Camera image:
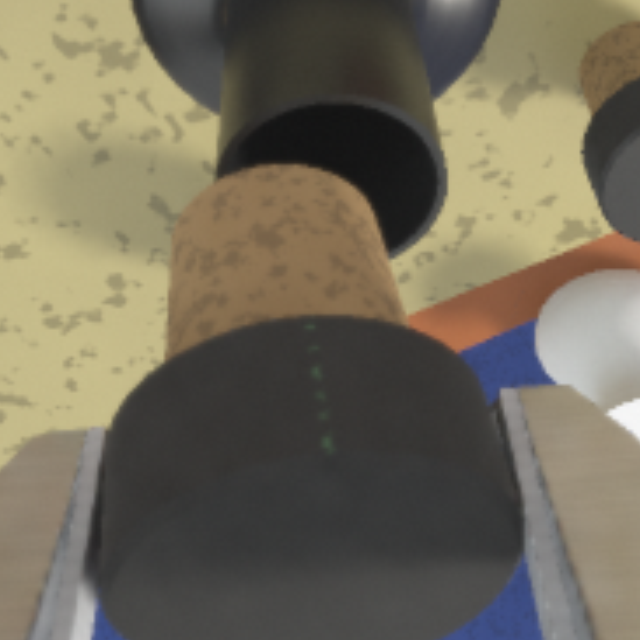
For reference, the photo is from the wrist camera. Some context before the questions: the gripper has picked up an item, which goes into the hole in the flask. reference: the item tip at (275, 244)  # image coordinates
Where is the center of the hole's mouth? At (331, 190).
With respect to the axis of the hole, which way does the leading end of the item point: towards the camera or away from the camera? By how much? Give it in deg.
Towards, 1°

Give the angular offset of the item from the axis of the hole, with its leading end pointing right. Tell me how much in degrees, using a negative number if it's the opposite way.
-5

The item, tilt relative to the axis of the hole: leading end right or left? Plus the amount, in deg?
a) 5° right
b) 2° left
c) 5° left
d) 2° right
c
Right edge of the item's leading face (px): (376, 234)
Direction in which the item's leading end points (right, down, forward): [-0.15, -0.64, 0.75]
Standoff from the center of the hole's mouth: 9.5 mm
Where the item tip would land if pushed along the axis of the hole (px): (275, 195)
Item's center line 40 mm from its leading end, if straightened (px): (275, 538)
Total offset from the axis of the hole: 7.4 mm
